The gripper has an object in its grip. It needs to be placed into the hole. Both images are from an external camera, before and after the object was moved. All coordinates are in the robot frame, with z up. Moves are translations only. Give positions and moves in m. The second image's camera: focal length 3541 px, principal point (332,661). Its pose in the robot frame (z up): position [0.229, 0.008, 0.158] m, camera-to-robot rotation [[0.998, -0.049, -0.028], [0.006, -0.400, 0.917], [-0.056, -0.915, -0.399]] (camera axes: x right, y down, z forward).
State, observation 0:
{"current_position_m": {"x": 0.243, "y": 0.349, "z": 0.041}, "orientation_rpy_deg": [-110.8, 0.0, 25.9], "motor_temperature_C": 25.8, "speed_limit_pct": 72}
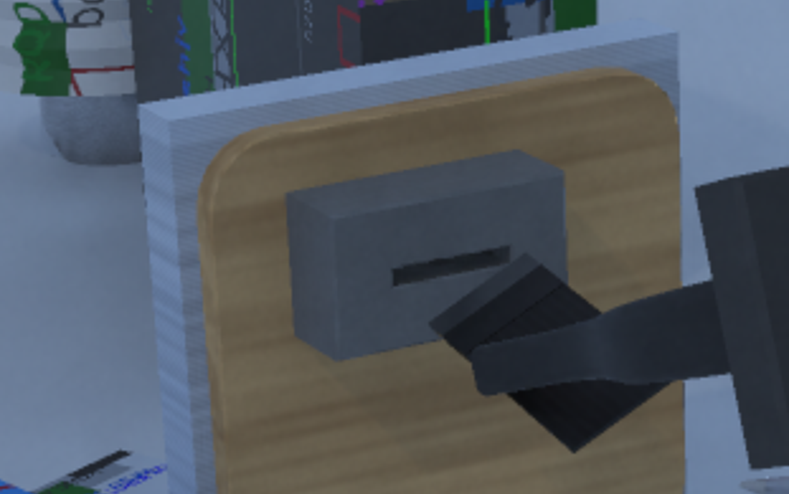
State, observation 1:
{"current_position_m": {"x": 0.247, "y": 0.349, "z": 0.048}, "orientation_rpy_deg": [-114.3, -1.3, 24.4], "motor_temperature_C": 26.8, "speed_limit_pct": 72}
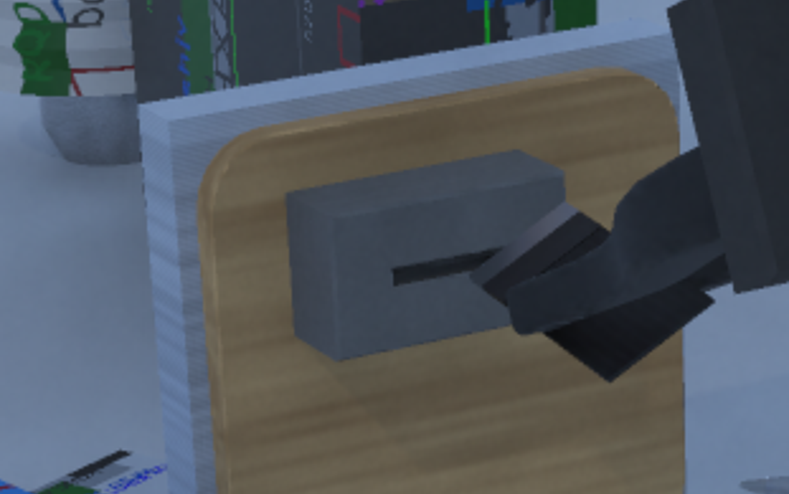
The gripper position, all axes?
{"x": 0.247, "y": 0.349, "z": 0.048}
